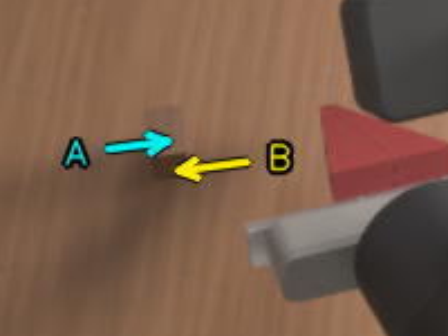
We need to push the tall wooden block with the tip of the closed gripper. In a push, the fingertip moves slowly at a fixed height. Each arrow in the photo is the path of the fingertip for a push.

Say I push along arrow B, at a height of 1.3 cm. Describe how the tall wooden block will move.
It slides, and turns clockwise by about 30° (seen from above).
